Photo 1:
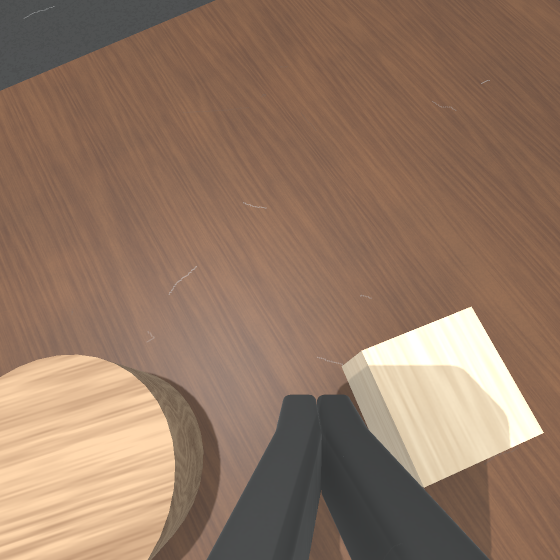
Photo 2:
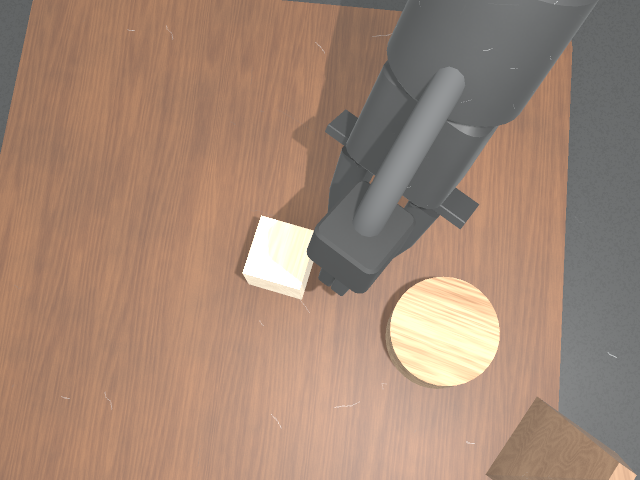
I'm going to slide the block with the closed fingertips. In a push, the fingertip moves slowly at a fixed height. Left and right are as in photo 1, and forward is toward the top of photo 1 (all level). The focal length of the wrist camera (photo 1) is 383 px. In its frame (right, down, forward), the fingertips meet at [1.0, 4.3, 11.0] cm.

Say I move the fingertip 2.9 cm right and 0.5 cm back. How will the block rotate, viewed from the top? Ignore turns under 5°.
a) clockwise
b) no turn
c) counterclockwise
c
